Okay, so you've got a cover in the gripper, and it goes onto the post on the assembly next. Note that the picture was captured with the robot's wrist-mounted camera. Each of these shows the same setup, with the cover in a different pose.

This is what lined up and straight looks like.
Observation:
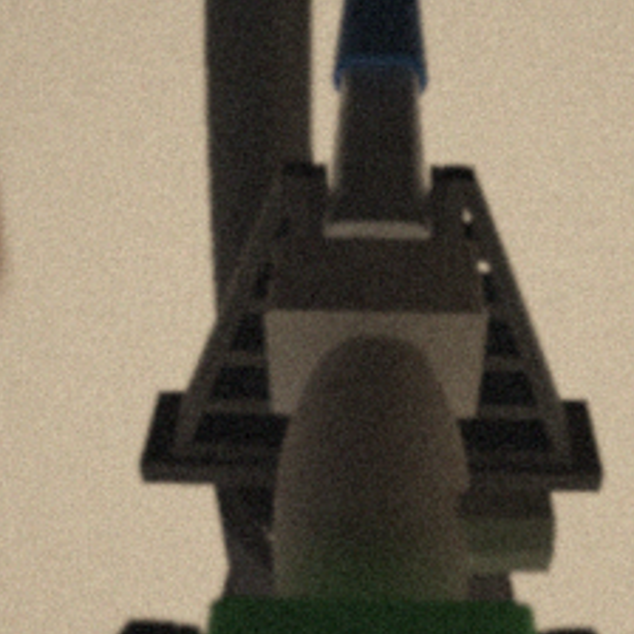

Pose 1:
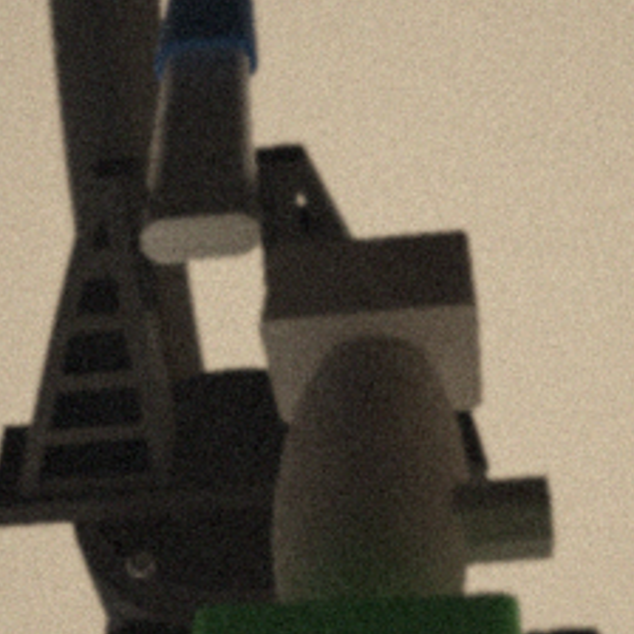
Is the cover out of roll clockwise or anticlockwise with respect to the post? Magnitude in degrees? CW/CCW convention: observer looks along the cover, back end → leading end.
8° anticlockwise
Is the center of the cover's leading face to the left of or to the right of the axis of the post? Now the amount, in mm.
22.9 mm right
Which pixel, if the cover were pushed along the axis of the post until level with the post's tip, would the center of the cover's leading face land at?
(373, 277)

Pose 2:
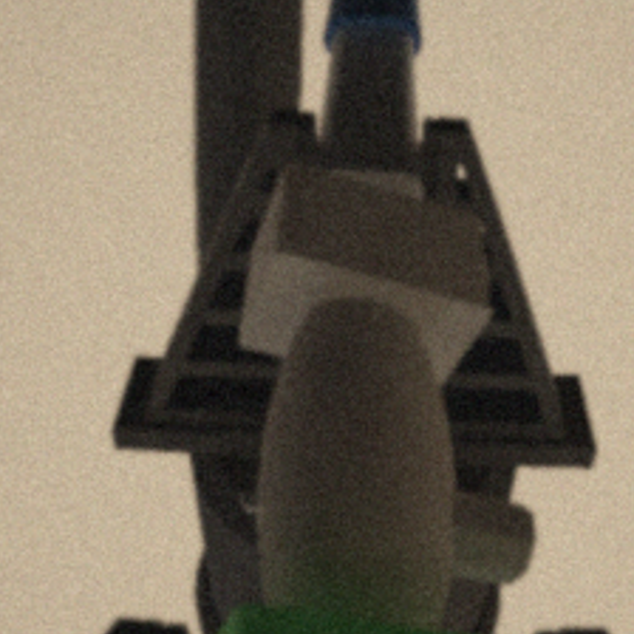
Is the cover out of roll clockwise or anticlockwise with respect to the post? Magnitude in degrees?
18° clockwise
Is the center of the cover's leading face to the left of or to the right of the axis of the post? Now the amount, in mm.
0.0 mm
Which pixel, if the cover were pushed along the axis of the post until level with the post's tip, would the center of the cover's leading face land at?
(366, 191)

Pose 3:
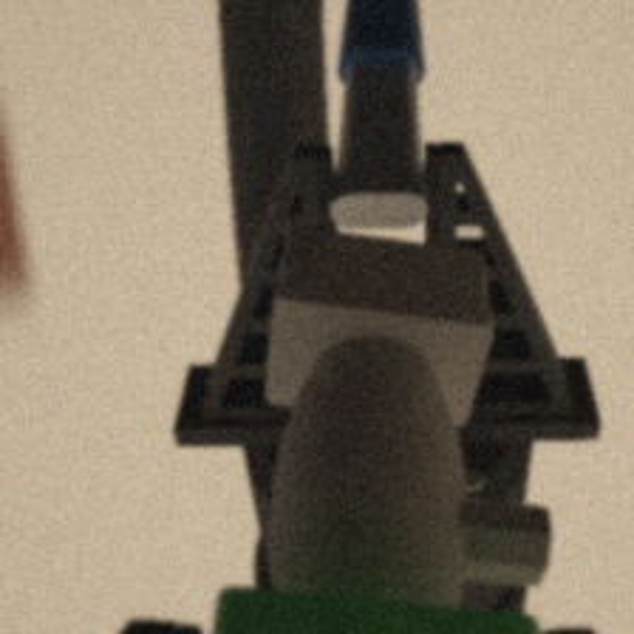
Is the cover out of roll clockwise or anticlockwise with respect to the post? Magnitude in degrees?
10° clockwise
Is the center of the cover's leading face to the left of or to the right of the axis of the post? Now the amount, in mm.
0.0 mm
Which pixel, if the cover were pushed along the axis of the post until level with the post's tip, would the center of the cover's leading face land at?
(379, 186)

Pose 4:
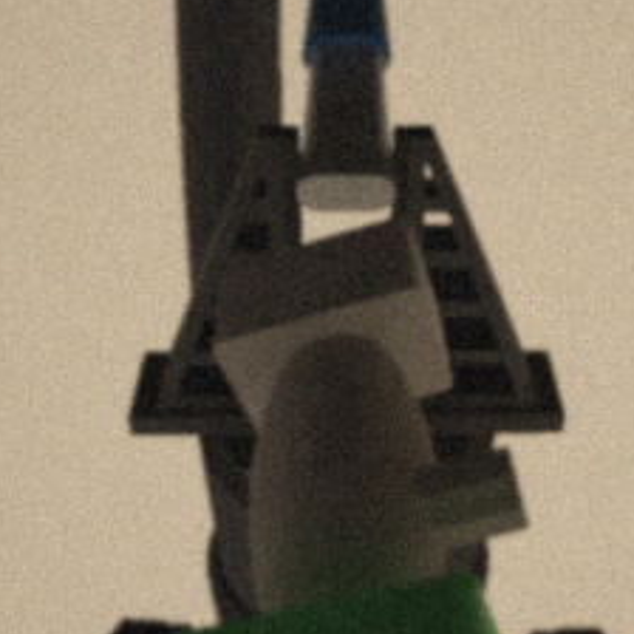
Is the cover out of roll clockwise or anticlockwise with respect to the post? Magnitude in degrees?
18° anticlockwise
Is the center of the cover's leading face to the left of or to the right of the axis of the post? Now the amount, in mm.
2.1 mm left
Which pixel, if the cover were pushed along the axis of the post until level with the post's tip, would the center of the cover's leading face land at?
(333, 191)

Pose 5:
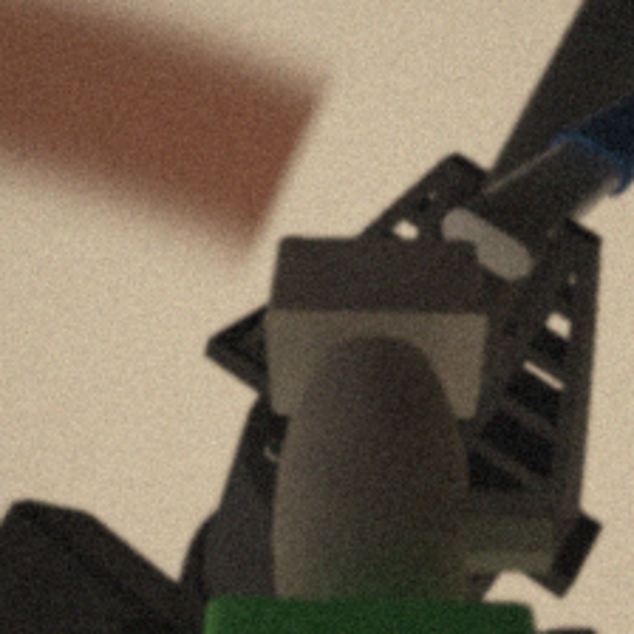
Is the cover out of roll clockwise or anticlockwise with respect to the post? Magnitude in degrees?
17° anticlockwise
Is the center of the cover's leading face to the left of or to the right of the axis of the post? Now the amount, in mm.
4.8 mm left
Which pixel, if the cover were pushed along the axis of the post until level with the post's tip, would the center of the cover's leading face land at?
(458, 230)
